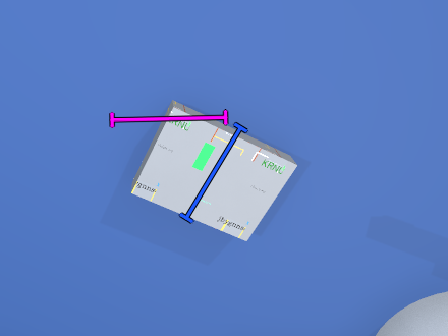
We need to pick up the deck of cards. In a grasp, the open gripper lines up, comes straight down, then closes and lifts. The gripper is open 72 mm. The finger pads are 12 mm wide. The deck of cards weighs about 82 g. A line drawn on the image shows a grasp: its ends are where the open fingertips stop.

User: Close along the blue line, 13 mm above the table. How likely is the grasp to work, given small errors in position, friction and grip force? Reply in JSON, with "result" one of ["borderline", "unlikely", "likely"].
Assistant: {"result": "likely"}
